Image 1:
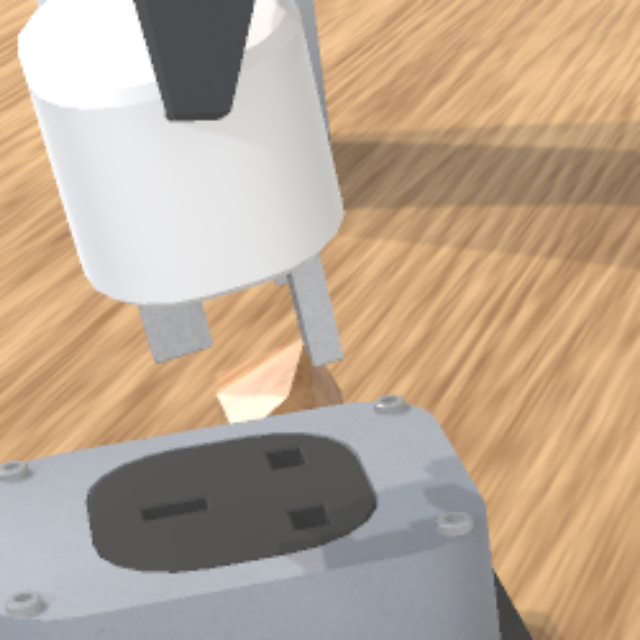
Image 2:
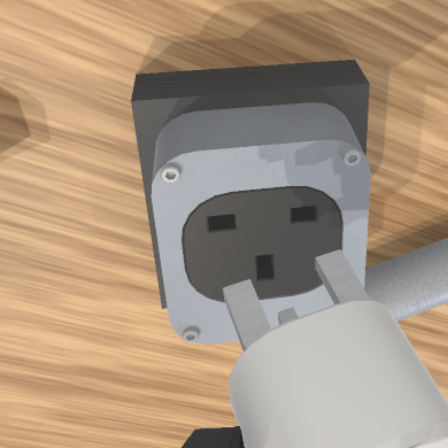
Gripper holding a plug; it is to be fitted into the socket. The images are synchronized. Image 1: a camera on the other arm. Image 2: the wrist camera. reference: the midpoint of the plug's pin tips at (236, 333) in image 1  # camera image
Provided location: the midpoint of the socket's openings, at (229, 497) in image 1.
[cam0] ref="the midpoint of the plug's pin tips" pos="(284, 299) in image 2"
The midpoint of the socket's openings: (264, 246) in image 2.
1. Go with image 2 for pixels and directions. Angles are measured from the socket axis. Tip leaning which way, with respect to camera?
Toward the camera.
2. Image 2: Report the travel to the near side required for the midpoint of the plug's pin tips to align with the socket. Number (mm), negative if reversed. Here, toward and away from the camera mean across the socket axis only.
-3.7
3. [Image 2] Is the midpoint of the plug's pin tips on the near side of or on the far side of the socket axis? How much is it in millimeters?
near side, 3.7 mm
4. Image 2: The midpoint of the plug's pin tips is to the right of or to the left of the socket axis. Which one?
right
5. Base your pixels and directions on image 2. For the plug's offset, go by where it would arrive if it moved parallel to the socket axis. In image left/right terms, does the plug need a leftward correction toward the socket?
Yes
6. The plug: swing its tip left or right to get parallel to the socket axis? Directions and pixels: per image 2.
right
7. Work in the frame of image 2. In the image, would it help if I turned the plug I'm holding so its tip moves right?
Yes
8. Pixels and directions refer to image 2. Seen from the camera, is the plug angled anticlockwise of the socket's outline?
Yes
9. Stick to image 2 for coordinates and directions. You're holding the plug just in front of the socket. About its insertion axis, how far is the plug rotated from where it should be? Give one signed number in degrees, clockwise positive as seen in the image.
-3°
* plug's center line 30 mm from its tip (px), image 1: (185, 139)
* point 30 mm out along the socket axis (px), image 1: (199, 291)
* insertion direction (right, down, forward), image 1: [0.11, 0.95, 0.29]
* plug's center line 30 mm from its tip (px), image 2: (337, 413)
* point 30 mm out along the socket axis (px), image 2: (278, 331)
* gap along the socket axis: 24.1 mm
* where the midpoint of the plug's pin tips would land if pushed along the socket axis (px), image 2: (272, 234)
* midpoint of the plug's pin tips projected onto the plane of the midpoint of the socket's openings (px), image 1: (259, 498)
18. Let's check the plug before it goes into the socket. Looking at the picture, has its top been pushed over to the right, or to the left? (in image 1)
Left
